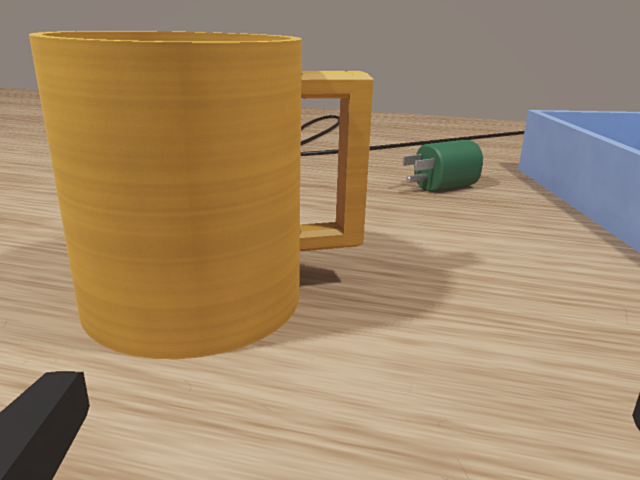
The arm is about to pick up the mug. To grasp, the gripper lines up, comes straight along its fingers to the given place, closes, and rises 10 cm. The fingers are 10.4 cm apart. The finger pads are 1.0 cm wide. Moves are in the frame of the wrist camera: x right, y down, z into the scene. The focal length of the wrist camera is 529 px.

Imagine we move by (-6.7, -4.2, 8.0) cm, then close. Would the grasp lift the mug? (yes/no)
no

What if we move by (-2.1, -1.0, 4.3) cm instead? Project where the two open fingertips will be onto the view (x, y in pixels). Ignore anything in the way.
(78, 307) and (464, 315)

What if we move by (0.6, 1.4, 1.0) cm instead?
(135, 442) and (634, 450)

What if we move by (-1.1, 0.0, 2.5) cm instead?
(86, 357) and (525, 365)

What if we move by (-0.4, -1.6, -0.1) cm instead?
(64, 304) and (619, 315)

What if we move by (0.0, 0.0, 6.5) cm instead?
(179, 329) and (512, 336)
